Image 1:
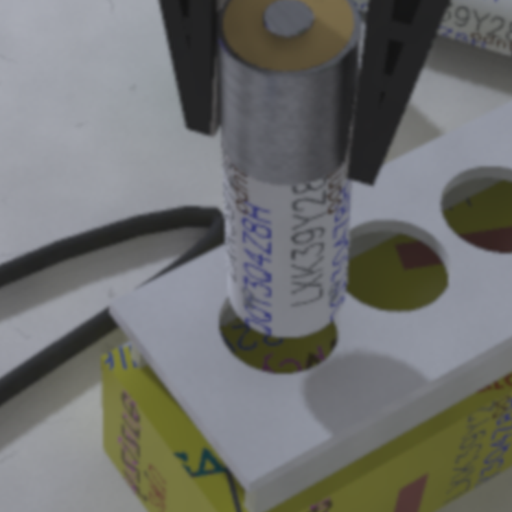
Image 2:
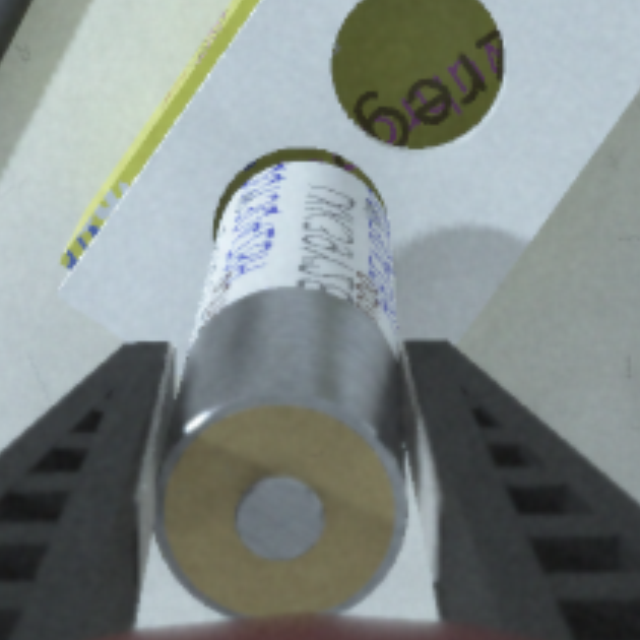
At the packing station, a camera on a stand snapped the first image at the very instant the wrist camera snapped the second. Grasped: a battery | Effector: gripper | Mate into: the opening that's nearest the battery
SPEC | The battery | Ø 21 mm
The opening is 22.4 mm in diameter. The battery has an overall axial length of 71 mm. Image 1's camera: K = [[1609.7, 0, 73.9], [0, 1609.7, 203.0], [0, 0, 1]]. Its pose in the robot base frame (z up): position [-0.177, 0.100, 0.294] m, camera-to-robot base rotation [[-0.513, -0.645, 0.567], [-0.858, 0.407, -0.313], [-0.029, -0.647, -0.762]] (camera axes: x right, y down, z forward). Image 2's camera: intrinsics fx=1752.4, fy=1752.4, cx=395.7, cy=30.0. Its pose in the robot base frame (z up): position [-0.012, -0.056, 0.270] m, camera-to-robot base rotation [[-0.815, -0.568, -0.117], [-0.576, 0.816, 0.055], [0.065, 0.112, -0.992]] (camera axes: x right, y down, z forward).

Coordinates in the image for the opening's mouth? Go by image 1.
x=279, y=323
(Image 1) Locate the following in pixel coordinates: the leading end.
x=286, y=289
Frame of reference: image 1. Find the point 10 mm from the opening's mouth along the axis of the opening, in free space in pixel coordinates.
x=283, y=291
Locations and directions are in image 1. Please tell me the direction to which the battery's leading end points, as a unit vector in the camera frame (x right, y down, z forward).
[0.10, 0.60, 0.80]
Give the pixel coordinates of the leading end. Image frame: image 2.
x=305, y=243
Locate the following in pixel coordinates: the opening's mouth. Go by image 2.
x=301, y=234
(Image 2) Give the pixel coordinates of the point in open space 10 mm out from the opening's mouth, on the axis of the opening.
x=302, y=252
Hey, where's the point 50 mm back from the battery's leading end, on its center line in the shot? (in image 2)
x=289, y=413
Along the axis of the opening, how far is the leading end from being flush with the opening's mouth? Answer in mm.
9.6 mm
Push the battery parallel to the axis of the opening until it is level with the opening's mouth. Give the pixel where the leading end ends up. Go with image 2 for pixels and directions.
x=304, y=226
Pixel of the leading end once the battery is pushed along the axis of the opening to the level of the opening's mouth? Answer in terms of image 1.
x=282, y=320
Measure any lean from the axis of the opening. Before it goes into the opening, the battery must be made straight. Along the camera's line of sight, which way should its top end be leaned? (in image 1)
Away from the camera
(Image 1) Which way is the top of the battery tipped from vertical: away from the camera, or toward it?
toward
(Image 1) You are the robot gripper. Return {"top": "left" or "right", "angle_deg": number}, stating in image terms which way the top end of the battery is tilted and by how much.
{"top": "left", "angle_deg": 3.5}
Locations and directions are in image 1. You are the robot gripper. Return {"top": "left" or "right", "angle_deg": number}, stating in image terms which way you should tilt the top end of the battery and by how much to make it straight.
{"top": "right", "angle_deg": 3.5}
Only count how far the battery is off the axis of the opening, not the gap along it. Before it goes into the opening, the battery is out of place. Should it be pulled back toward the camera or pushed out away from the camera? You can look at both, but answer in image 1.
Pulled back
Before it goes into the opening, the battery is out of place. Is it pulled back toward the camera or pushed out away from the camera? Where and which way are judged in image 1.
Pushed out
